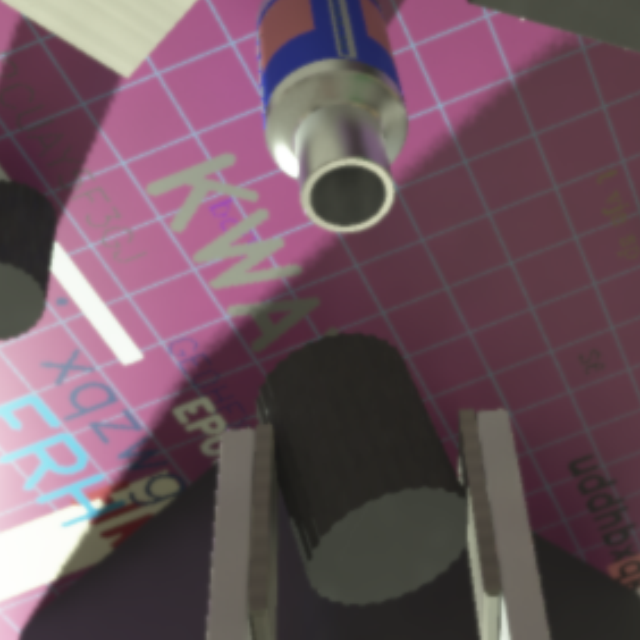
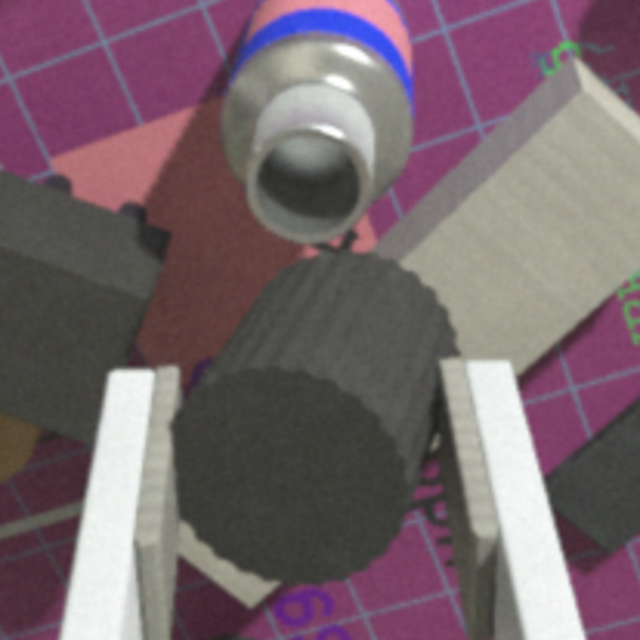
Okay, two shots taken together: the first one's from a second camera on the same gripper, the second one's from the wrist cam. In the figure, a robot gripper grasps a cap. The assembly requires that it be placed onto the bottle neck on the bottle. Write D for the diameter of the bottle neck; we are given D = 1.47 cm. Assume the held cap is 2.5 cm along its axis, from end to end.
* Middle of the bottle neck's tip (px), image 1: x=348, y=196
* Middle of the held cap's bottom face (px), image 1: x=331, y=390
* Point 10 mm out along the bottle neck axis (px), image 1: x=354, y=236
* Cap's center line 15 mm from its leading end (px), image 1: x=366, y=480
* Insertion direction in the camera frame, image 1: [-0.17, -0.56, 0.81]
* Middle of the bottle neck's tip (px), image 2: x=308, y=186
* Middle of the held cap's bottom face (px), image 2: x=352, y=349
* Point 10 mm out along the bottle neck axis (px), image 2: x=303, y=220
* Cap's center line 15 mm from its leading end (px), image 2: x=314, y=422
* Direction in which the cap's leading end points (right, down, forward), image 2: [0.26, -0.42, 0.87]
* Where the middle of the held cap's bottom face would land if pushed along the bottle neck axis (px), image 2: x=361, y=187
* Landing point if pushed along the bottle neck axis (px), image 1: x=308, y=199

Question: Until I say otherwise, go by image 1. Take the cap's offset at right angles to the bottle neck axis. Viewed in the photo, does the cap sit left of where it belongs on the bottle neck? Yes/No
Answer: Yes

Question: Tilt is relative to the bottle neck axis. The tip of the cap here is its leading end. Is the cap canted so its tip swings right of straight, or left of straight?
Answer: Left

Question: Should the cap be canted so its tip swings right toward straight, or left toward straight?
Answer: Right

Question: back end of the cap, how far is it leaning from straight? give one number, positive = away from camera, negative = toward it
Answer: +2.9°

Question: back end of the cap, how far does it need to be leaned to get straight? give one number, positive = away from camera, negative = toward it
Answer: -2.9°
